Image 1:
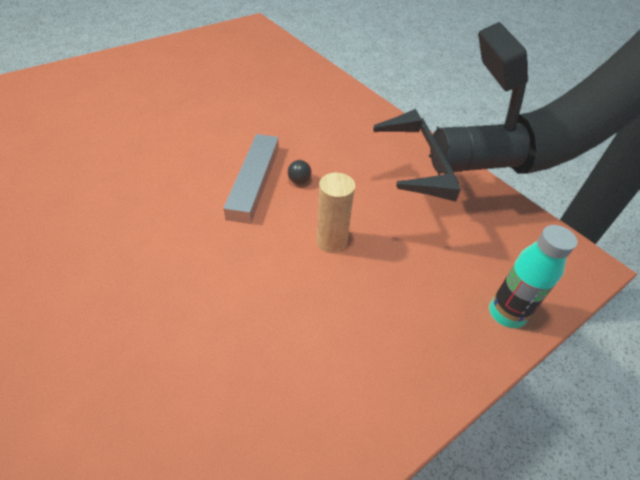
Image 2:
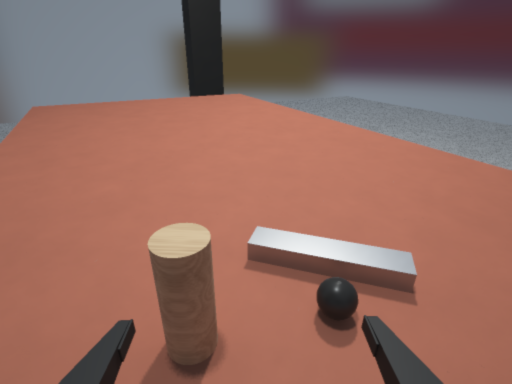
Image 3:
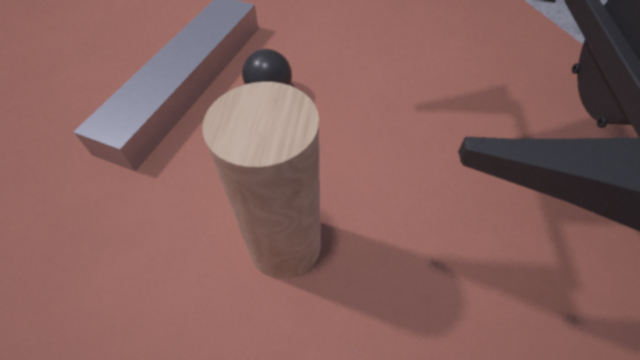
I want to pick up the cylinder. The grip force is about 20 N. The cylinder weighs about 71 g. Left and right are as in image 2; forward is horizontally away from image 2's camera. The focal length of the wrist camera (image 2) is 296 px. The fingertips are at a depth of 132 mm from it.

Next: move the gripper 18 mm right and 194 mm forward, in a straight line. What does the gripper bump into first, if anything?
The cylinder
